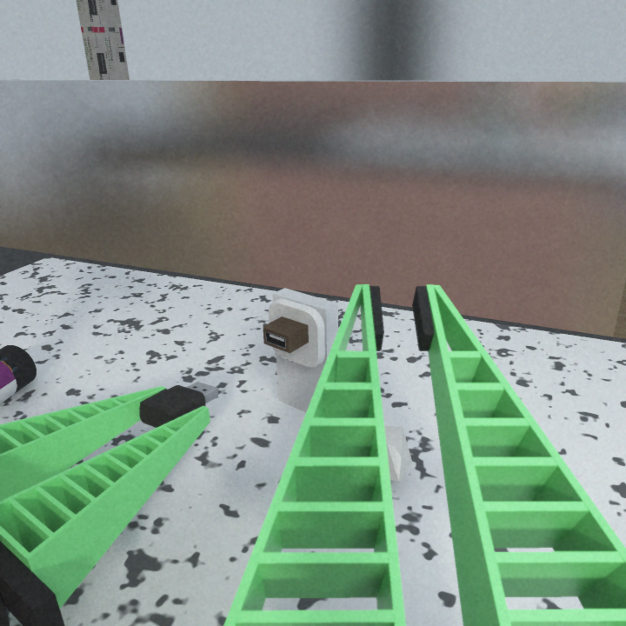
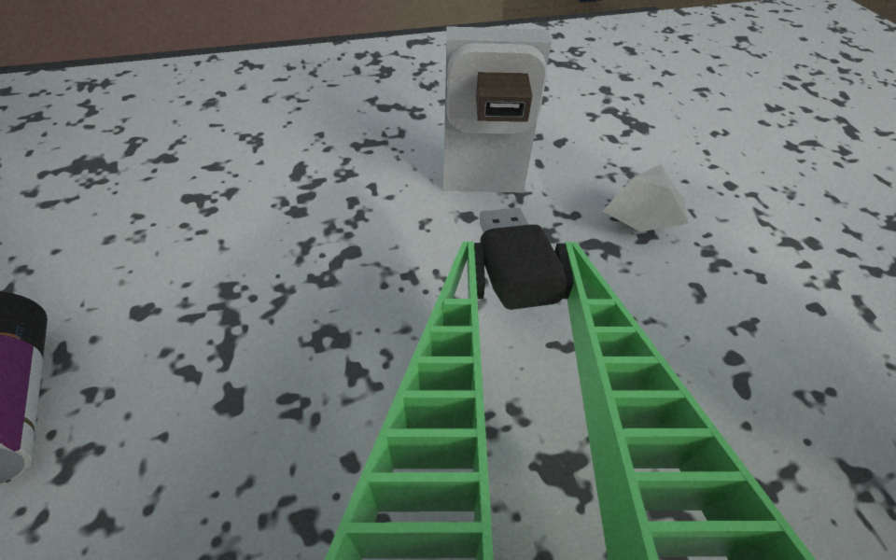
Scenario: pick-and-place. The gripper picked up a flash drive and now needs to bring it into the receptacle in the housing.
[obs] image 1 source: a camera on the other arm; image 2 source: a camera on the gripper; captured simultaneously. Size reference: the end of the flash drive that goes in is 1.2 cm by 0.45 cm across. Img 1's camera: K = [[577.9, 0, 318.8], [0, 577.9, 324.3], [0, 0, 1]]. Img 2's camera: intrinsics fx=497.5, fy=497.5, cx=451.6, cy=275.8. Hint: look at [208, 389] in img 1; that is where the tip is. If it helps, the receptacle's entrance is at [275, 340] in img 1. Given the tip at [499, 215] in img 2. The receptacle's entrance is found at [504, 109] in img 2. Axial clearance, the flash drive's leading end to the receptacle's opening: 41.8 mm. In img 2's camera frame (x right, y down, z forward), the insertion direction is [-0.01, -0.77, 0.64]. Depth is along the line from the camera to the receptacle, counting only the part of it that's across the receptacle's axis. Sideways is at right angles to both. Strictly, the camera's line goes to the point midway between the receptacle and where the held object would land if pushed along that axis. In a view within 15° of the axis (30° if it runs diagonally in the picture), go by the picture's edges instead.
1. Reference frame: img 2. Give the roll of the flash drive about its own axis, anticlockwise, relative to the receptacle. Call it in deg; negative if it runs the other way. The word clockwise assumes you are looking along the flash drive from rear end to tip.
1
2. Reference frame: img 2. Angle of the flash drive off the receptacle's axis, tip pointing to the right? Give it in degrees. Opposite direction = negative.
-11
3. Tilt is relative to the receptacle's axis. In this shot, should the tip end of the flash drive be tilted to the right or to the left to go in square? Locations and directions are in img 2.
It should be tilted to the right.
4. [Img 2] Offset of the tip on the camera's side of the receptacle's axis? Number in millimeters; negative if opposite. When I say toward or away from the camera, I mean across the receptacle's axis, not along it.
-7.5
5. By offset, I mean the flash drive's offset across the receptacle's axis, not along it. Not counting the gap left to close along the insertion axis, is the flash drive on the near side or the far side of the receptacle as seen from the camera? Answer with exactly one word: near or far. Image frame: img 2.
far
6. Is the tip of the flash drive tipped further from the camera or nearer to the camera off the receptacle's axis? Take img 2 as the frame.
Further
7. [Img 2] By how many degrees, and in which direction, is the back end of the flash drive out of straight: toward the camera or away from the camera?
7°, toward the camera
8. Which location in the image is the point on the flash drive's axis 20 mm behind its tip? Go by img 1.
[177, 404]
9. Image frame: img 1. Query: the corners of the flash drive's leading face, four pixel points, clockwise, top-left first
[197, 381], [218, 387], [218, 396], [197, 390]
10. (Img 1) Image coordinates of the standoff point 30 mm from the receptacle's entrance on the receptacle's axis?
[231, 364]
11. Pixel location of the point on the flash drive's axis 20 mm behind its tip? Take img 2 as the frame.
[518, 258]
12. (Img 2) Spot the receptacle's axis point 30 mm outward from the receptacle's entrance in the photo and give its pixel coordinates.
[512, 166]
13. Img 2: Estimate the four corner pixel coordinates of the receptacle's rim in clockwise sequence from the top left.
[486, 102], [524, 102], [522, 116], [485, 115]
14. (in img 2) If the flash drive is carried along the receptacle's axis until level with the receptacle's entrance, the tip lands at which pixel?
[491, 131]
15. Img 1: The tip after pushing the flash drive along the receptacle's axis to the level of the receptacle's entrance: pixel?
[271, 353]
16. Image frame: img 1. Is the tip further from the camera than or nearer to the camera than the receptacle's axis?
Further
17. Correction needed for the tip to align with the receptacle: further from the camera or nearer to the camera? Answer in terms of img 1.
Nearer
